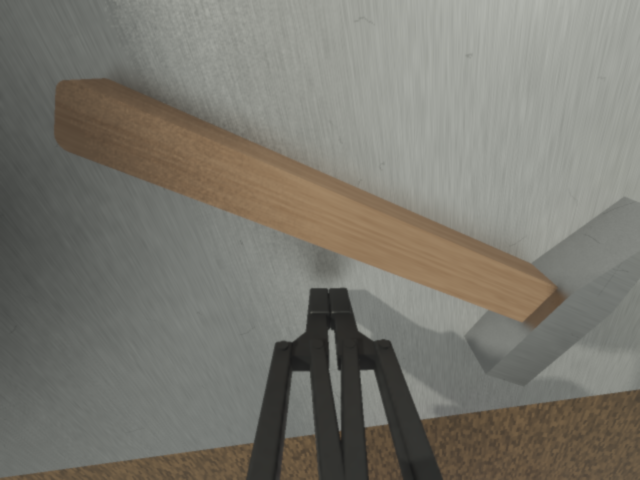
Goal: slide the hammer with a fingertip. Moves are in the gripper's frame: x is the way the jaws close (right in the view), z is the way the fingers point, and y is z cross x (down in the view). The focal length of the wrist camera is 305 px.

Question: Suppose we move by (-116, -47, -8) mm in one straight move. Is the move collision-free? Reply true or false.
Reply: true
